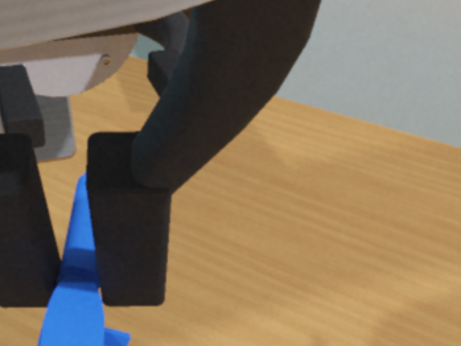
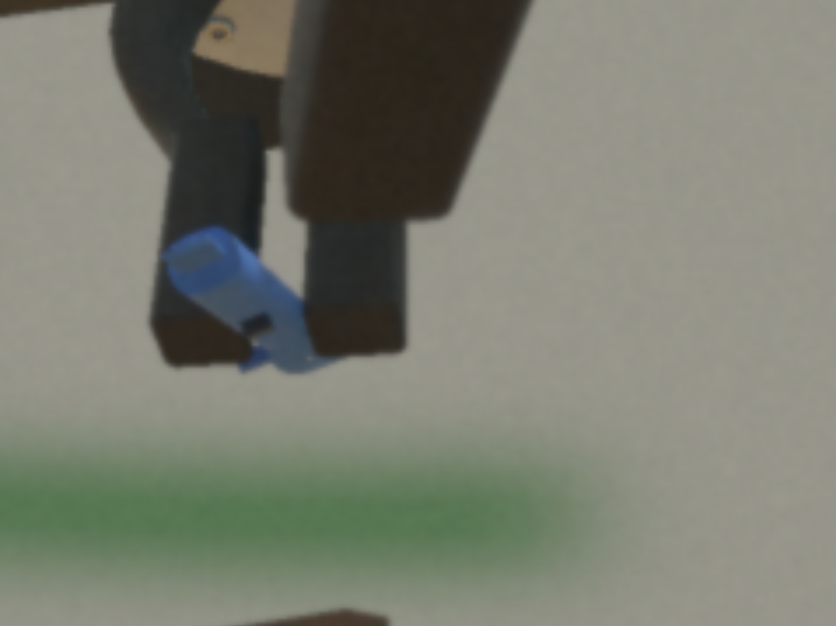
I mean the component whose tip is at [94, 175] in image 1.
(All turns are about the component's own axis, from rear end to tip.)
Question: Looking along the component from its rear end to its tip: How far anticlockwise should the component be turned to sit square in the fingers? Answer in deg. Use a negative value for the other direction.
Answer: 18
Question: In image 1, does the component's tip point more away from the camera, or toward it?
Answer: Away
